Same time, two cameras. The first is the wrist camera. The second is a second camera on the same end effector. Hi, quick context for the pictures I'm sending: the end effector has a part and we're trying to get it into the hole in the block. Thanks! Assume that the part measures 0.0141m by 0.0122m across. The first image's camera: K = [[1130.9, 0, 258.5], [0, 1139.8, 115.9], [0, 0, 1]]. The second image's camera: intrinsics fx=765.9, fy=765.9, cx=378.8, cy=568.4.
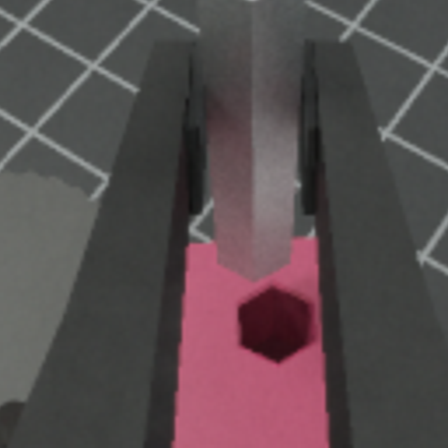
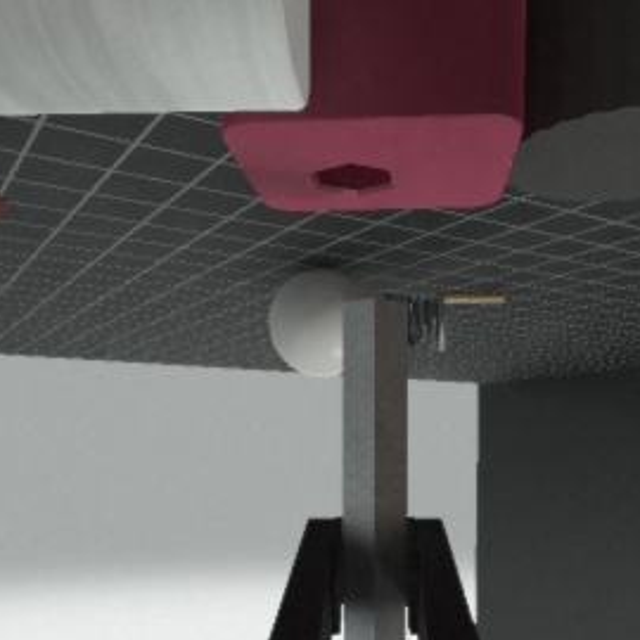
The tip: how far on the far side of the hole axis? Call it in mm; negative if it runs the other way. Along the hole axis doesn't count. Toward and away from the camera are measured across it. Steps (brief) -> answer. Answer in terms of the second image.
The second image: tip at [375, 307], hole at [353, 180]
The first image: tip at [254, 244], hole at [275, 322]
Let g be the gap along the axis, d the offset away from the second image's camera, and s the offset to the right in the second image
s ≈ 3.7 mm
In the second image it looks 21.4 mm out along the axis: 0.95 g + 0.31 d = 21.4
In the first image it looks 12.8 mm out along the axis: 0.4 g + 0.91 d - 0.01 s = 12.8
Solving: g = 20.9 mm, d = 4.9 mm
Final answer: 4.9

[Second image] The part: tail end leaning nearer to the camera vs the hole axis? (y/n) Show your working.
If it were straight, the part would be seen about 80° from end-on
It's seen about 77° from end-on
Its tail end leans 80 - 77 = 3° nearer to the camera, so its tip points further from the camera
Final answer: yes

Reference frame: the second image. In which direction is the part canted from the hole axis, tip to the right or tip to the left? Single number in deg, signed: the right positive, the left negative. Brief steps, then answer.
Tip at [375, 307]
50 mm back along its center line: [375, 569]
If it were straight, that would be at [376, 568]
The difference has a component of 1.4 px to the left
At about 5.06 px/mm, that's 1.4 / 5.06 = 0.3 mm
Its tail end leans asin(0.3 / 50) = 0° that way
Final answer: 0

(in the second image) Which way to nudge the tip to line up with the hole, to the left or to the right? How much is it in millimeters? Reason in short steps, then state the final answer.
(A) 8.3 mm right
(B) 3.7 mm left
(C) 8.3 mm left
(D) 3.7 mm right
Tip at [375, 307], hole at [353, 180]
Gap along the axis ≈ 21.0 mm
Pushed straight in, it lands at [374, 189]
Its miss has a component of 20.4 px to the right
Scale that way ≈ 5.48 px/mm
Offset = 20.4 / 5.48 = 3.7 mm
Final answer: B
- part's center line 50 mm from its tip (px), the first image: [252, 80]
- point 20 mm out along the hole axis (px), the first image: [276, 272]
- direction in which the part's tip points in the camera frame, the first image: [0.00, 0.52, 0.86]
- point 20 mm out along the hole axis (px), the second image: [354, 296]
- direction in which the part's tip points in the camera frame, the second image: [0.00, -0.99, -0.10]
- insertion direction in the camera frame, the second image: [0.00, -0.99, -0.15]
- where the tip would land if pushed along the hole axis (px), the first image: [255, 298]

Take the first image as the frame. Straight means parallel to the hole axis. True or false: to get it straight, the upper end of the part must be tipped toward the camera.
False
